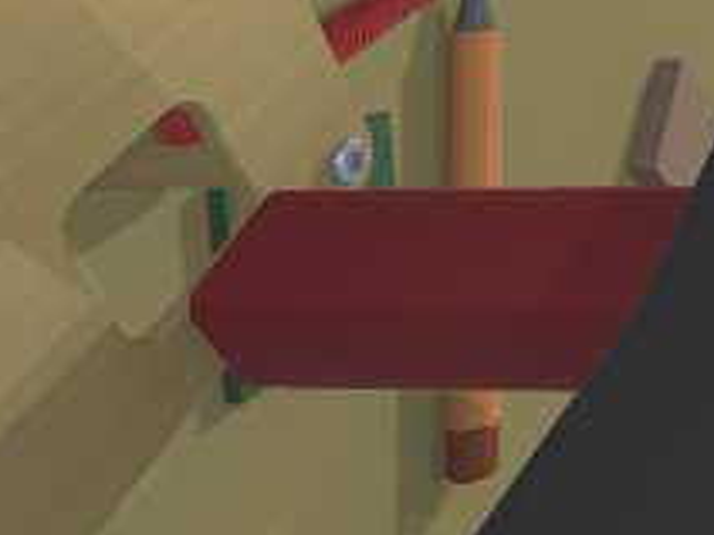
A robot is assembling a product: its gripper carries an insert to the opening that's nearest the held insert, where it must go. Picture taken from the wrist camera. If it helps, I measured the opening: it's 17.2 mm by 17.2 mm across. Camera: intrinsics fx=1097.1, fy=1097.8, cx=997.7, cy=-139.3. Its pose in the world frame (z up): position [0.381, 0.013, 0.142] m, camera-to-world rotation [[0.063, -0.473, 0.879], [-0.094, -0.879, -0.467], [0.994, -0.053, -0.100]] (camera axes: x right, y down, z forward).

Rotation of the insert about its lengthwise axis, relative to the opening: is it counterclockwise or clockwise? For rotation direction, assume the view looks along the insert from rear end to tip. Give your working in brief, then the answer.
Across its tip, its midline runs from (215, 353) to (307, 226)
Matched to the opening, that would run from (212, 349) to (309, 230)
So it's rolled about 5° counterclockwise
Answer: Counterclockwise
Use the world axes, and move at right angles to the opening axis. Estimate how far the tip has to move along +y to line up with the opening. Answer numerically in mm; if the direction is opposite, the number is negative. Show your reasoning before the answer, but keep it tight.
Move down in the image ≈ -6.5 mm, along [-0.73, -0.68, 0.00]
Move farther from the camera ≈ -10.9 mm, along [0.68, -0.73, 0.00]
y: -6.5 × -0.68 + -10.9 × -0.73 = 12.4 mm
Answer: 12.4
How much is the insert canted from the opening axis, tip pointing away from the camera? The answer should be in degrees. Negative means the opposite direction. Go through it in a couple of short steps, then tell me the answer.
If it were straight, the insert would be seen about 52° from end-on
It's seen about 51° from end-on
Its rear end leans 52 - 51 = 1° closer to the camera, so its tip points farther from the camera
Answer: 1
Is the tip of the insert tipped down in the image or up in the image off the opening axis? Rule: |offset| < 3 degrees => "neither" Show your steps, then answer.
Tip at (264, 286)
30 mm back along its center line: (539, 287)
If it were straight, that would be at (540, 282)
The difference has a component of 4.7 px down in the image
At about 10.74 px/mm, that's 4.7 / 10.74 = 0.4 mm
Its rear end leans asin(0.4 / 30) = 1° that way, so its tip points up in the image
Answer: neither
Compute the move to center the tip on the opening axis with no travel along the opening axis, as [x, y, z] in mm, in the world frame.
[-2.7, 12.4, 0.0]
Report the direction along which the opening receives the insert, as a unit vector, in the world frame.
[0.00, 0.00, -1.00]
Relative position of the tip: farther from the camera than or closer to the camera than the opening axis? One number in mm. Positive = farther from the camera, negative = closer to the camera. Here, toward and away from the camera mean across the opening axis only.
10.9
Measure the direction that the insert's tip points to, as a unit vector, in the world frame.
[0.01, 0.01, -1.00]
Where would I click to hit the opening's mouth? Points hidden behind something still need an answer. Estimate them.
(169, 219)
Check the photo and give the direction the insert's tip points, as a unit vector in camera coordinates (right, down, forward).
[-0.99, 0.04, 0.11]
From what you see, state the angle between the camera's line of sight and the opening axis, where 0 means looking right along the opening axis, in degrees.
48
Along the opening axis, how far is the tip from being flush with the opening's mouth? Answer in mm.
2.5 mm
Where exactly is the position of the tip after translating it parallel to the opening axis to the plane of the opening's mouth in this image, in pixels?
(241, 287)
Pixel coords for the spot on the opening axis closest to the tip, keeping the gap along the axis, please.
(193, 219)
